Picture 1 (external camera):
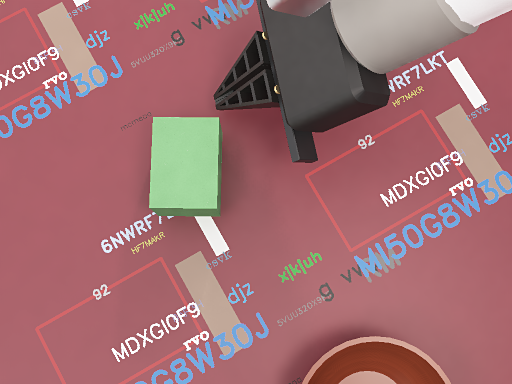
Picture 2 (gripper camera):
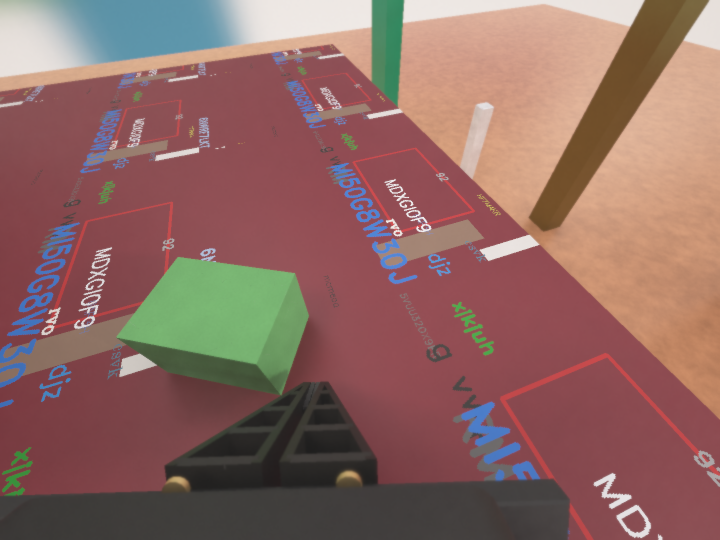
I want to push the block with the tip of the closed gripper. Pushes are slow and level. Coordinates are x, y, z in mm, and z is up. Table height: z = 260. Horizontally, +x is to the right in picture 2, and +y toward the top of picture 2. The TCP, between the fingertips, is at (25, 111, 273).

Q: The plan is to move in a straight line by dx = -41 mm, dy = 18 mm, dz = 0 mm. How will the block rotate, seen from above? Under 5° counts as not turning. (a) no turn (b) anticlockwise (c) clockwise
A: c

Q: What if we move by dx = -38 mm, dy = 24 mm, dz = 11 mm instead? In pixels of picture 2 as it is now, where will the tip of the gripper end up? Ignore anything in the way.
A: (232, 323)

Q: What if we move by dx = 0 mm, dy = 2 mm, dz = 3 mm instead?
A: (315, 378)

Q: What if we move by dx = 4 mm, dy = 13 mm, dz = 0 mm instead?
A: (327, 355)
